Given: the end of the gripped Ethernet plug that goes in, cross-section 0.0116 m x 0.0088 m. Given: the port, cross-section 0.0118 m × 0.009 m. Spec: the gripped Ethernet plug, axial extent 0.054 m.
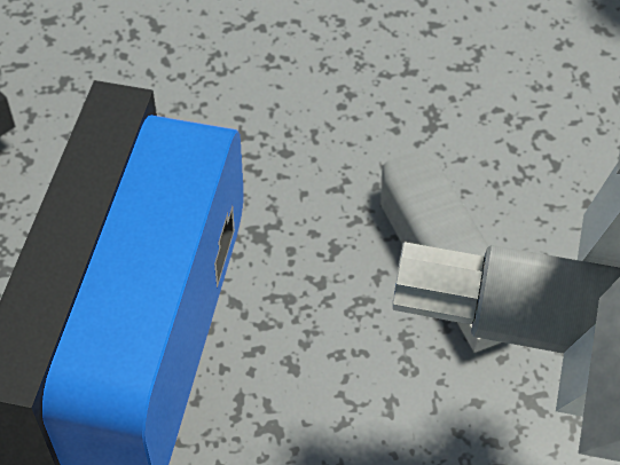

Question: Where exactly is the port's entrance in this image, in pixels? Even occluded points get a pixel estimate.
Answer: (224, 246)
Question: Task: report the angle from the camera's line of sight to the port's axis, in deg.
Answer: 80 deg
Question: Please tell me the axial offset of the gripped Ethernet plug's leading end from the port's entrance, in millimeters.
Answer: 33 mm
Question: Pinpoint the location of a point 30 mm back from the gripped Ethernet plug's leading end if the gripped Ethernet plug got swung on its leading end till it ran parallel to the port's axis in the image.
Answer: (561, 305)
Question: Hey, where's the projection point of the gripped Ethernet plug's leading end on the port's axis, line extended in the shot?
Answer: (397, 277)
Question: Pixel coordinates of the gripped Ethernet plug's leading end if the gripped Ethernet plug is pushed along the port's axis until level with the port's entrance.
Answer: (222, 244)
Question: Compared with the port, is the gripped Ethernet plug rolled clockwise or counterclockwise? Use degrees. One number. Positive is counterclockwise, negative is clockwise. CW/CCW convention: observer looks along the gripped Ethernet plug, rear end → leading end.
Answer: 21
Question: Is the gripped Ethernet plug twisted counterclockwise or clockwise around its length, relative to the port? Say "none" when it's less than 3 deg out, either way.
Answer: Counterclockwise
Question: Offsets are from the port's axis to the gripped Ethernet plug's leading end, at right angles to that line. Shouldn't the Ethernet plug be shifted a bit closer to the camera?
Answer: No
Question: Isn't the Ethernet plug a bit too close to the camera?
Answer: Yes
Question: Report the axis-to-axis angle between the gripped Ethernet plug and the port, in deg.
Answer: 0 deg
